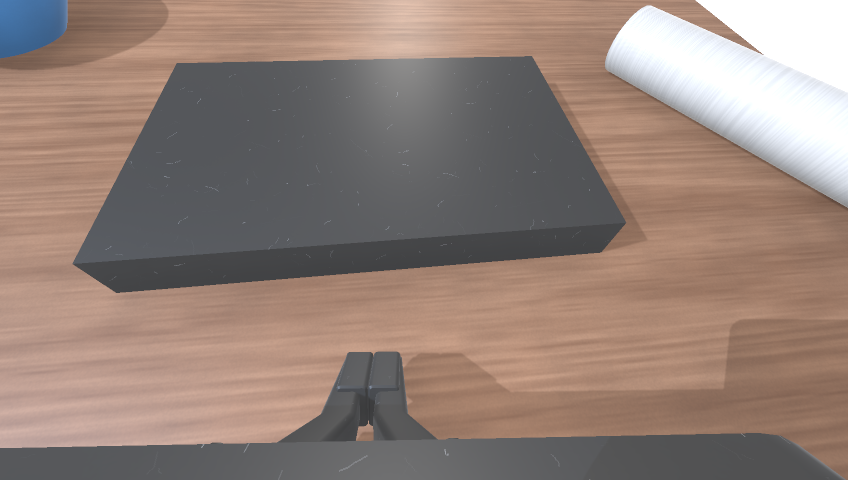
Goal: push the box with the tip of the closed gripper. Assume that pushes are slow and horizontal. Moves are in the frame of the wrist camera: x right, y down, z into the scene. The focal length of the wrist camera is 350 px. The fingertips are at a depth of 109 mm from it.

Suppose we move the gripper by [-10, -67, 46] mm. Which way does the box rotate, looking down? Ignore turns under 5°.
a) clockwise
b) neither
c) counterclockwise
b
